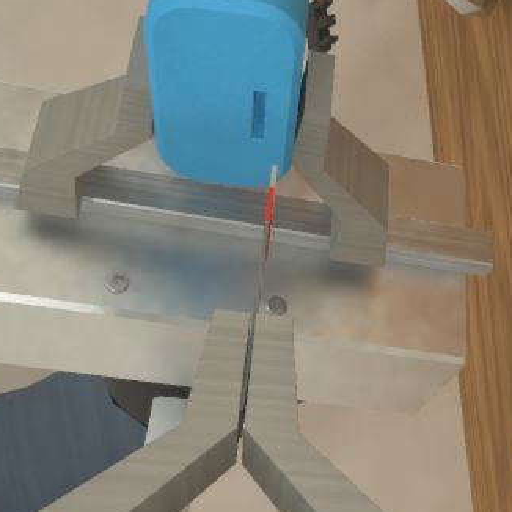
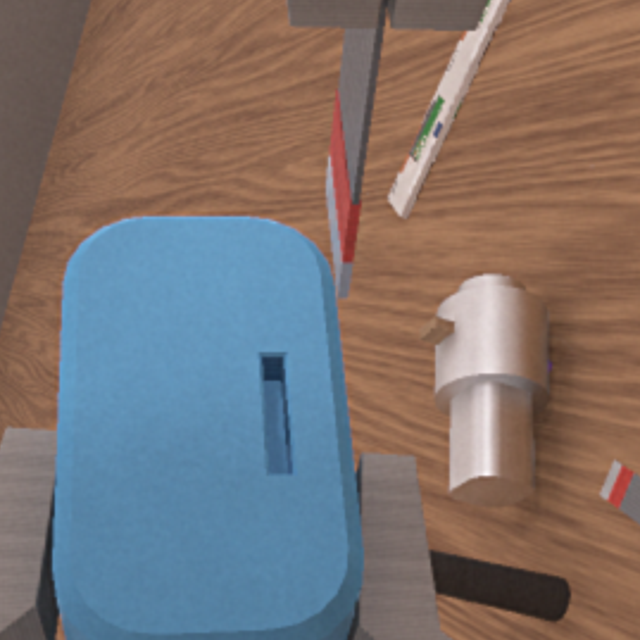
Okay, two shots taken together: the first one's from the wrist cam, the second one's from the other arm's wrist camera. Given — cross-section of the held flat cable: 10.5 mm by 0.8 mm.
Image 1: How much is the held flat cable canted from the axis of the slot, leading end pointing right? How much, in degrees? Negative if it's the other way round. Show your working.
Leading end at (273, 186)
30 mm back along its center line: (249, 365)
If it were straight, that would be at (254, 364)
The difference has a component of 5.1 px left
At about 7.46 px/mm, that's 5.1 / 7.46 = 0.7 mm
Its rear end leans asin(0.7 / 30) = 1° that way, so its leading end points right
So: 1

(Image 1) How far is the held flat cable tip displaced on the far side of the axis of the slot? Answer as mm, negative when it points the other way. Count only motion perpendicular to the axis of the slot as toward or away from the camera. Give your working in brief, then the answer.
Image 1: leading end at (273, 186), slot at (259, 117)
Image 2: leading end at (336, 241), slot at (277, 412)
Let g be the gap along the axis, d the offset away from image 1's camera, and s the offset to the right in image 1
s ≈ 3.5 mm
In image 1 it looks 10.0 mm out along the axis: 0.75 g + 0.67 d - 0.01 s = 10.0
In image 2 it looks 13.1 mm out along the axis: 0.54 g - 0.83 d + 0.11 s = 13.1
Solving: g = 17.1 mm, d = -4.2 mm
So: -4.2

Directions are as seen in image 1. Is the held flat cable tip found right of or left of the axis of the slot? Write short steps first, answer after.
Leading end at (273, 186), slot at (259, 117)
Gap along the axis ≈ 17.1 mm
Pushed straight in, it lands at (282, 103)
Its miss has a component of 21.2 px right
Scale that way ≈ 6.08 px/mm
Offset = 21.2 / 6.08 = 3.5 mm
So: right
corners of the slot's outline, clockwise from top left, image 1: (254, 92), (266, 93), (263, 140), (252, 139)
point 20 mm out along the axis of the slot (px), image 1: (247, 214)
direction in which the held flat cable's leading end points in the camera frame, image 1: [0.07, -0.87, 0.49]
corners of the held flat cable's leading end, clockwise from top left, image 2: (325, 188), (335, 187), (348, 297), (337, 298)
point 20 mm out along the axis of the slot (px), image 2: (294, 258)
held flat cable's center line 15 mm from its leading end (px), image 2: (355, 89)
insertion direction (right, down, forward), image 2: [-0.11, 0.53, 0.84]
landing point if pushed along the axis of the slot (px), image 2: (316, 371)
